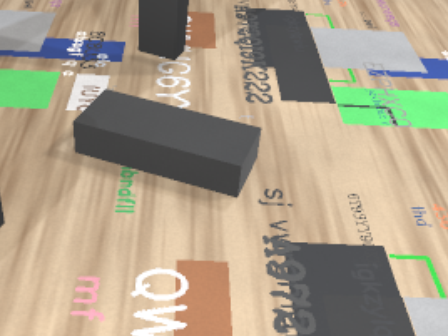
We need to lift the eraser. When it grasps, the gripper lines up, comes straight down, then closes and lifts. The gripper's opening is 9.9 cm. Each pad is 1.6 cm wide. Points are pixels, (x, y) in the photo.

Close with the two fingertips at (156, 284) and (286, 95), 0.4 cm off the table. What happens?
It's held firmly, and lifts cleanly.
